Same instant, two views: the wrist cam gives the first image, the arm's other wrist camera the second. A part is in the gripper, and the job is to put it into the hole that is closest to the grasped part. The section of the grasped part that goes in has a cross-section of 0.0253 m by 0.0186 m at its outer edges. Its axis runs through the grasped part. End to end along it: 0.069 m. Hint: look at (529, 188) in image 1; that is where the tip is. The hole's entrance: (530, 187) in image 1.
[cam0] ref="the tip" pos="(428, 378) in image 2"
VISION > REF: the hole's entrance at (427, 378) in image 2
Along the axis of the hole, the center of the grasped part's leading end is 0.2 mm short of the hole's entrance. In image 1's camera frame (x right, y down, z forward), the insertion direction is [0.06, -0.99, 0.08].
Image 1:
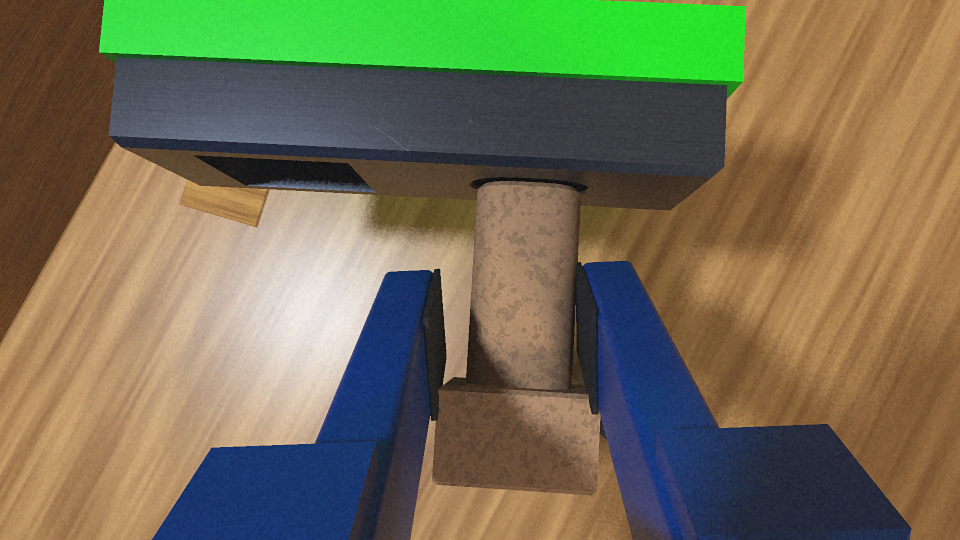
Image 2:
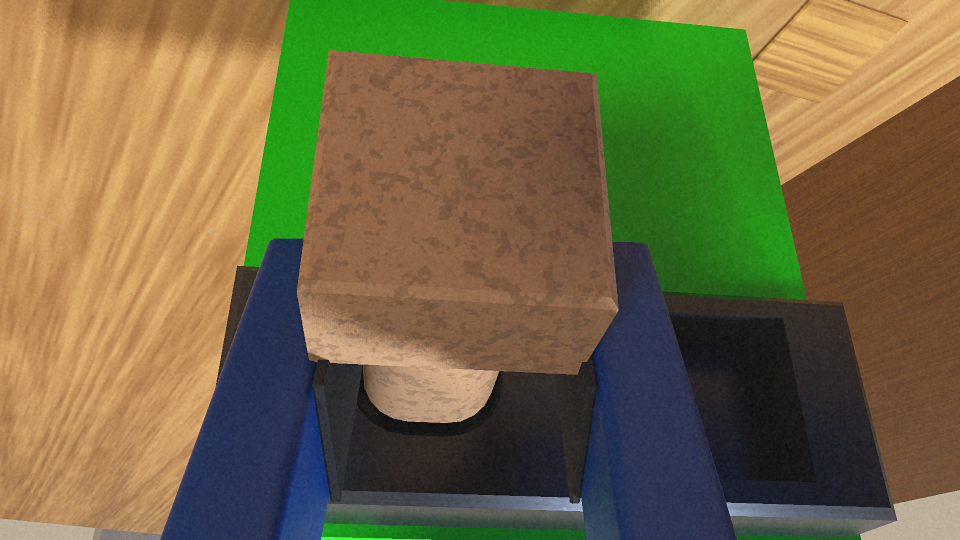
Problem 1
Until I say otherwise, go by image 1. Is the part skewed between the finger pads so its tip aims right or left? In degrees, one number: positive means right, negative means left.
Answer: 5.9

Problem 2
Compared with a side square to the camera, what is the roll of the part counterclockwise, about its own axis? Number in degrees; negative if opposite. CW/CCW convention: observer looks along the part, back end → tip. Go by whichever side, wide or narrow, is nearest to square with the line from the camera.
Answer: -0.8

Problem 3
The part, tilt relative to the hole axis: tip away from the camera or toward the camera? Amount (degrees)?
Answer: 0.2° toward
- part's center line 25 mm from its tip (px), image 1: (523, 290)
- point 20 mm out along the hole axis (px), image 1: (525, 269)
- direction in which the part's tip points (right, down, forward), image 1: [0.06, -0.99, 0.08]
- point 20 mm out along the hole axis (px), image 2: (434, 336)
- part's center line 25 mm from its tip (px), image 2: (437, 323)
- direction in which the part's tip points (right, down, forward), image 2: [-0.12, 0.49, 0.86]
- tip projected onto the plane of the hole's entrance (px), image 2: (428, 378)
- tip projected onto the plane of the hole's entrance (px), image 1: (529, 187)
